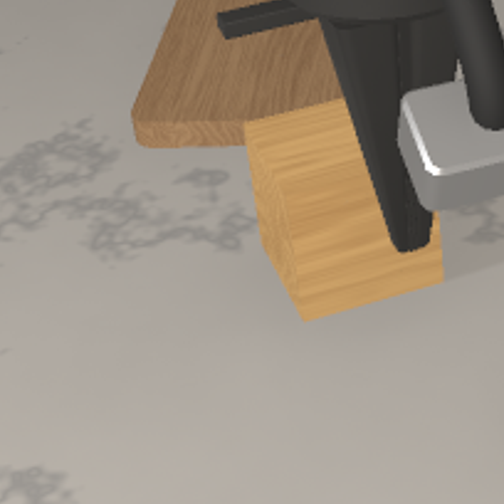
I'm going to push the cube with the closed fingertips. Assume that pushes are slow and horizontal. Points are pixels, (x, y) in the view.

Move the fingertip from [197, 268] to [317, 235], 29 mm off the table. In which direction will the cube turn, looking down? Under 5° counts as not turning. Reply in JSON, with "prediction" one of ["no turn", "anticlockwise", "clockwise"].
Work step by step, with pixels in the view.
In the view, it goes mostly right.
The center of mass is at [343, 202].
The push's line passes below the center of mass.
Pushing right, below the center of mass, turns it counterclockwise.
Answer: {"prediction": "anticlockwise"}
